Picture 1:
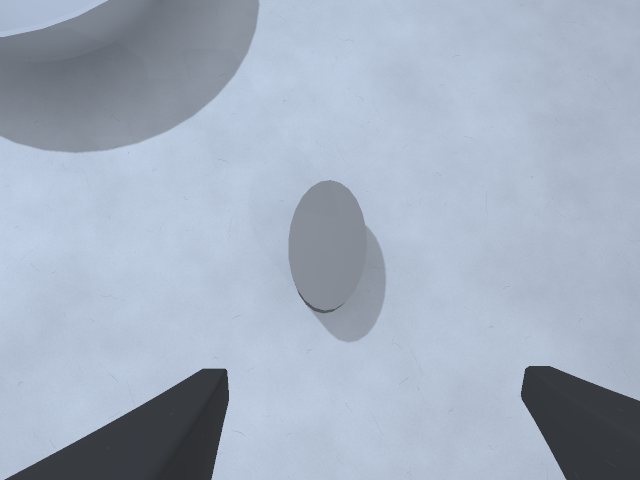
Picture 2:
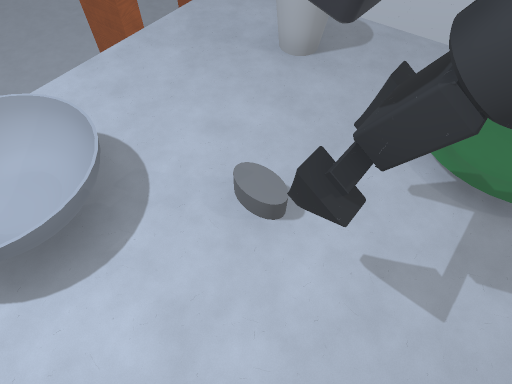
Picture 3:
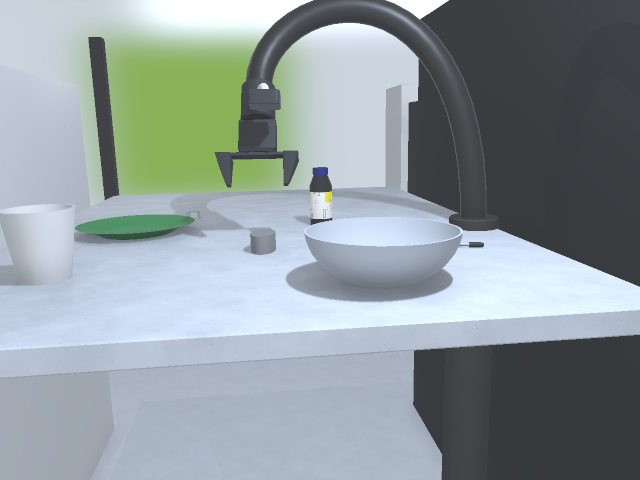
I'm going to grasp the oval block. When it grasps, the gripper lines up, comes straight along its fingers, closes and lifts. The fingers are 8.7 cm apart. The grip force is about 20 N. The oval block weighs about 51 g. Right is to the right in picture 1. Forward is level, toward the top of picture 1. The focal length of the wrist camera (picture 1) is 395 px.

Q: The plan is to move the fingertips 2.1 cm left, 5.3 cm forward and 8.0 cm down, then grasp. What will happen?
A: It's held firmly, and lifts cleanly.

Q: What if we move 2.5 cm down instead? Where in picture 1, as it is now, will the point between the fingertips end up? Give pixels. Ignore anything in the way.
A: [365, 375]

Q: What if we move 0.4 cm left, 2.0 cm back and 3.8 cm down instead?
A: [353, 427]

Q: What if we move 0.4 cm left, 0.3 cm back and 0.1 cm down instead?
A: [363, 391]

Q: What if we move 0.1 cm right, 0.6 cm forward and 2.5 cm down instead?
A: [367, 356]
